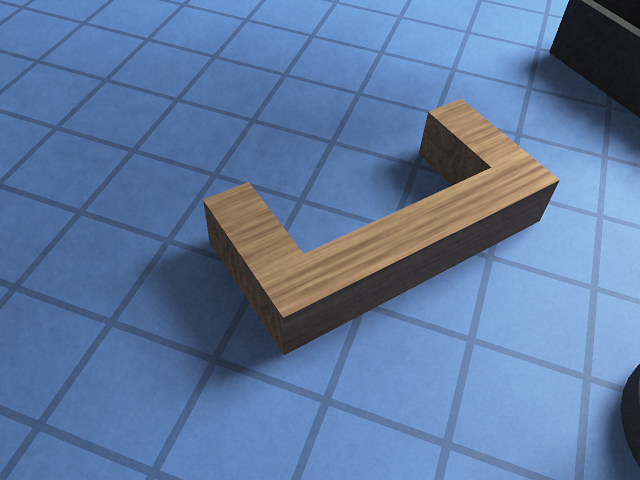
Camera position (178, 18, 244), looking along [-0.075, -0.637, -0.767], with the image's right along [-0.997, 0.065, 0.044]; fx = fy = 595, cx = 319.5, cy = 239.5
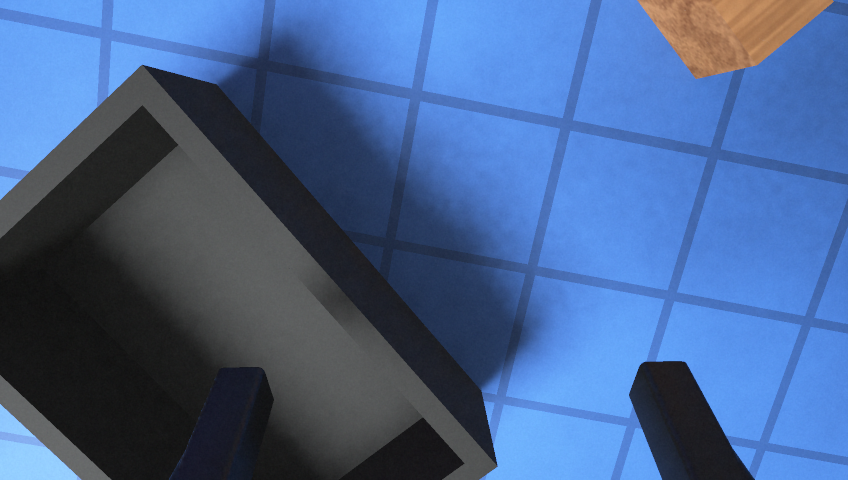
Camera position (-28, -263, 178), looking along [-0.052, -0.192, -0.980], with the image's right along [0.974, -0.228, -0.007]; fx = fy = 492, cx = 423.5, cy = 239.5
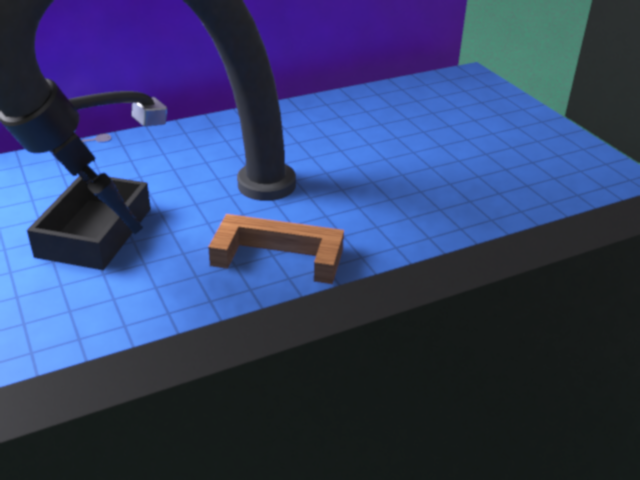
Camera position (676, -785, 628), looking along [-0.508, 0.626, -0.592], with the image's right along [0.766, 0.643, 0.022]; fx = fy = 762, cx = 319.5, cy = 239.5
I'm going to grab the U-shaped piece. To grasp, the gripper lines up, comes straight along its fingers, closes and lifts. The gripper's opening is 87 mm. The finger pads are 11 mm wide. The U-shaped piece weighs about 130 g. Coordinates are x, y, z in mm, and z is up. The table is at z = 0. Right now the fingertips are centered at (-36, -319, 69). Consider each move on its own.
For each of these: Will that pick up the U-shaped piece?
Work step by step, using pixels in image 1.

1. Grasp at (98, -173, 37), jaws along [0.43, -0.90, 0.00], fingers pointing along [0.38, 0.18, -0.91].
Open fingertips: (390, 153) and (499, 272)
Their height above the table: 37 mm
Way in: clear.
Between the pads: nothing. They close 3 mm short of it.
Answer: No.

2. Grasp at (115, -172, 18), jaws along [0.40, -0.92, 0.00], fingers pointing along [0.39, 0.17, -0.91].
Open fingertips: (357, 179) and (450, 300)
Their height above the table: 18 mm
Way in: clear.
The fingers overlap it by 18 mm from their tips.
Width at the pads: 25 mm
Once gripped, the pads press on it head-on.
Weight: about 130 g
Center of mass: (396, 225)
The pads can hold that.
Answer: Yes.

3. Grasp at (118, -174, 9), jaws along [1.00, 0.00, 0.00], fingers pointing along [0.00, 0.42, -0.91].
Open fingertips: (306, 246) and (472, 241)
Their height above the table: 9 mm
Way in: a finger hits the U-shaped piece at (493, 185).
Answer: No.

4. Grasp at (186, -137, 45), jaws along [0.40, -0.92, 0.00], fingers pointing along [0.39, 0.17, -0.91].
Open fingertips: (218, 193) and (301, 341)
Their height above the table: 45 mm
Way in: clear.
Between the pads: nothing. They close 12 mm short of it.
Answer: No.

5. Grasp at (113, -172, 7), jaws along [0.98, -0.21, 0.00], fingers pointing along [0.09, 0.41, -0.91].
Open fingertips: (317, 237) and (485, 261)
Their height above the table: 7 mm
Way in: a finger hits the U-shaped piece at (511, 204).
Answer: No.
